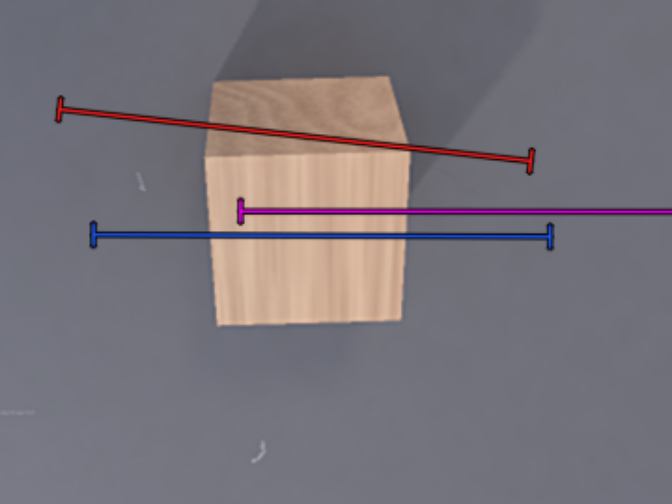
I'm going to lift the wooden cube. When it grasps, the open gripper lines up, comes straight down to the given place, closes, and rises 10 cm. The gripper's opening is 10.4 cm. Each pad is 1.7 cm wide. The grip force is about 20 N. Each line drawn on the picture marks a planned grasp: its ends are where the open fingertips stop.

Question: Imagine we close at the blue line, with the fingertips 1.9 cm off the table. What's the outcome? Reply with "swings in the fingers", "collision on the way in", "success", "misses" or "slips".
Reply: success
